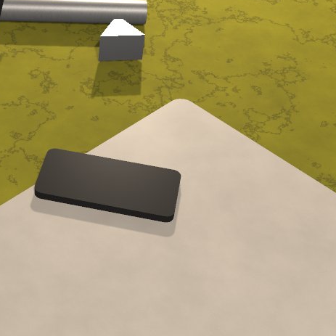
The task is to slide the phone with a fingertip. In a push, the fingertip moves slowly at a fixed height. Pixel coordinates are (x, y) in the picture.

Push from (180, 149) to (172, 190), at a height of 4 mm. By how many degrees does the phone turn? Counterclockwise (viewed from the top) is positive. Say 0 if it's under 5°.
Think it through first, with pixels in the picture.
In the picture, it goes mostly down.
The center of mass is at (108, 184).
The push's line passes right of the center of mass.
Pushing down, right of the center of mass, turns it clockwise.
Answer: -20
